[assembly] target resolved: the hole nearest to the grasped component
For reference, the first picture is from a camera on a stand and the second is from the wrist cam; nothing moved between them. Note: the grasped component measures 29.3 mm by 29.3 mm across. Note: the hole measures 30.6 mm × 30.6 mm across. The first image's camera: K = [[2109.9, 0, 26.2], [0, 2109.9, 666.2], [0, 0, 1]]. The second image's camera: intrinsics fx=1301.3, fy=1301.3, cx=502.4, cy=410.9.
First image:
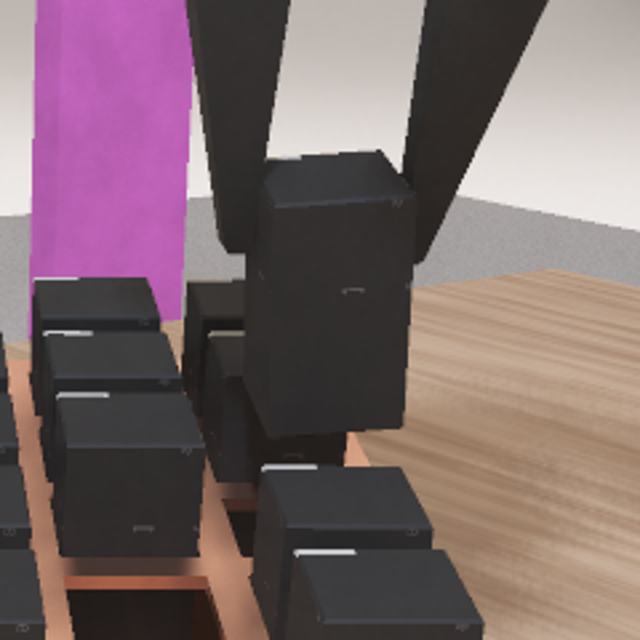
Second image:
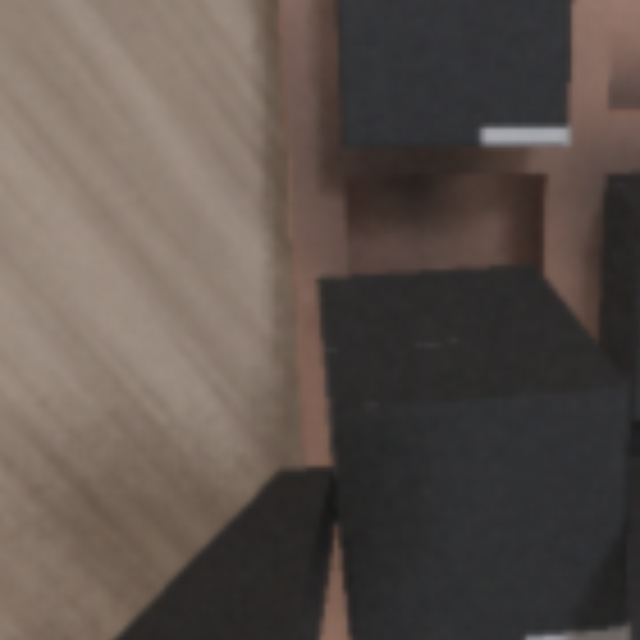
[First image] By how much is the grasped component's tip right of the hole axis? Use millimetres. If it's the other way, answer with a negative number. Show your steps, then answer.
Tip at (321, 406), hole at (299, 527)
Gap along the axis ≈ 26.3 mm
Pushed straight in, it lands at (309, 515)
Its miss has a component of 9.4 px right
Scale that way ≈ 4.5 px/mm
Offset = 9.4 / 4.5 = 2.1 mm
So: 2.1
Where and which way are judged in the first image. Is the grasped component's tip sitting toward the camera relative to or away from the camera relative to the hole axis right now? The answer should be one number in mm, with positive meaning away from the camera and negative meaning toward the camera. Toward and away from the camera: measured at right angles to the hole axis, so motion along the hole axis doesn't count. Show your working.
The first image: tip at (321, 406), hole at (299, 527)
The second image: tip at (431, 372), hole at (447, 272)
Let g be the gap along the axis, d the offset away from the first image's camera, and s the offset to the right in the first image
s ≈ 2.1 mm
In the first image it looks 26.8 mm out along the axis: 0.91 g + 0.42 d = 26.8
In the second image it looks 13.2 mm out along the axis: 0.3 g + 0.89 d - 0.35 s = 13.2
Solving: g = 26.3 mm, d = 6.8 mm
So: 6.8
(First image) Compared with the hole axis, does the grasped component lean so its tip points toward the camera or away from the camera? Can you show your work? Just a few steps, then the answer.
If it were straight, the grasped component would be seen about 68° from end-on
It's seen about 65° from end-on
Its rear end leans 68 - 65 = 3° toward the camera, so its tip points away from the camera
So: Away
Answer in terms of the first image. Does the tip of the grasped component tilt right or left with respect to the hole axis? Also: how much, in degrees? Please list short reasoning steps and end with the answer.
Tip at (321, 406)
50 mm back along its center line: (329, 185)
If it were straight, that would be at (345, 181)
The difference has a component of 14.8 px left
At about 4.87 px/mm, that's 14.8 / 4.87 = 3.0 mm
Its rear end leans asin(3.0 / 50) = 3° that way, so its tip points right
So: Right, 3 deg
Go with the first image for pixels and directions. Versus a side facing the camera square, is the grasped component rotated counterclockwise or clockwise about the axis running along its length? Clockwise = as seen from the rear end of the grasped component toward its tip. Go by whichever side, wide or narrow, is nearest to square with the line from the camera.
Counterclockwise
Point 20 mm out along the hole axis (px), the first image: (307, 443)
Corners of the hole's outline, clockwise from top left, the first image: (221, 498), (353, 498), (381, 557), (241, 557)
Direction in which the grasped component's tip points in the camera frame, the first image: [0.04, 0.85, 0.53]
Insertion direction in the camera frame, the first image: [-0.03, 0.87, 0.49]
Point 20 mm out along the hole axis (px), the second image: (454, 314)
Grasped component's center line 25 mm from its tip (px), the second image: (454, 439)
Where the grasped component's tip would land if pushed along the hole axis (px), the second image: (424, 311)
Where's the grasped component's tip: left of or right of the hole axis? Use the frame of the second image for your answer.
Left
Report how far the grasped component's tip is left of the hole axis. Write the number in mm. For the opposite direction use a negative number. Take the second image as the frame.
4.2
